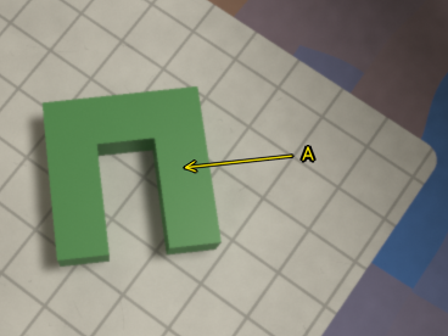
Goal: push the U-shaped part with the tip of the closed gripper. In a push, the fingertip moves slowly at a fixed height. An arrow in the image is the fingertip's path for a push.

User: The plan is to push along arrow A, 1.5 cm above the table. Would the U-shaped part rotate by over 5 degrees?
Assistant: No.
